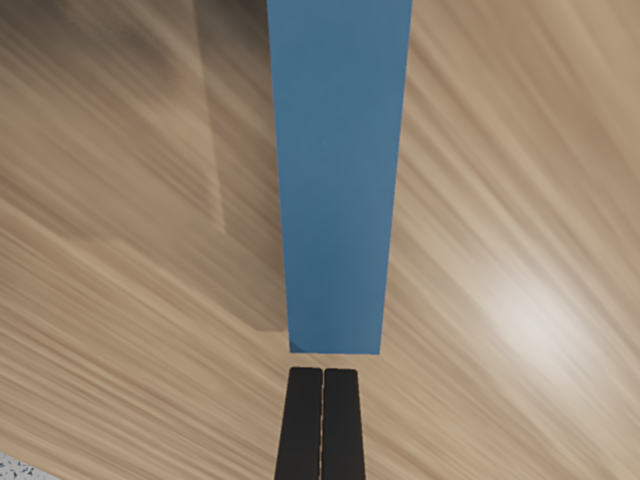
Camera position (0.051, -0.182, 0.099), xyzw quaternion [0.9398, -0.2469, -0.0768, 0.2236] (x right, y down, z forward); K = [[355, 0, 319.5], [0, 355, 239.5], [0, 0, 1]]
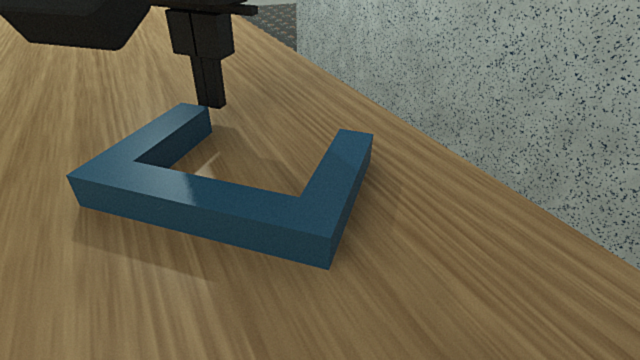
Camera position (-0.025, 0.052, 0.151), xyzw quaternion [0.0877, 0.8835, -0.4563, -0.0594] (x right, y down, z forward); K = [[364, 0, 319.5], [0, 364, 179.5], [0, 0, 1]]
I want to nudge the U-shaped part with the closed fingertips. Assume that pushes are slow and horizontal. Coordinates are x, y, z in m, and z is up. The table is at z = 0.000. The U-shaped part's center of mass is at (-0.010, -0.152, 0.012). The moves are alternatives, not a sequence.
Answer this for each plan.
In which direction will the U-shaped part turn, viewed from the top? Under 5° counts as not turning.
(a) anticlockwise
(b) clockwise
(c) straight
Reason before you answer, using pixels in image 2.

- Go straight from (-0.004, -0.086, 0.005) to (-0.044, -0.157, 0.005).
Center of mass: (227, 178)
Path: (218, 260) to (279, 176)
Looking along the push, its line passes 0.027 m right of the center of mass.
Pushing on the right turns it counterclockwise.
Answer: a

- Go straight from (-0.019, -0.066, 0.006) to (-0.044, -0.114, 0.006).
Center of mass: (227, 178)
Path: (248, 286) to (287, 216)
Looking along the push, its line passes 0.048 m right of the center of mass.
Pushing on the right turns it counterclockwise.
Answer: a

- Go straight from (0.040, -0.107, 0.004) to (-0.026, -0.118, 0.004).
Center of mass: (227, 178)
Path: (136, 245) to (255, 218)
Looking along the push, its line passes 0.036 m right of the center of mass.
Pushing on the right turns it counterclockwise.
Answer: a

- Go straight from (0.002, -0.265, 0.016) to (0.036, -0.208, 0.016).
Center of mass: (227, 178)
Path: (212, 104) to (163, 138)
Looking along the push, its line passes 0.068 m right of the center of mass.
Pushing on the right turns it counterclockwise.
Answer: a

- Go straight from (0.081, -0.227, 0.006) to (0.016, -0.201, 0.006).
Center of mass: (227, 178)
Path: (108, 141) to (192, 151)
Looking along the push, its line passes 0.036 m left of the center of mass.
Pushing on the left turns it clockwise.
Answer: b
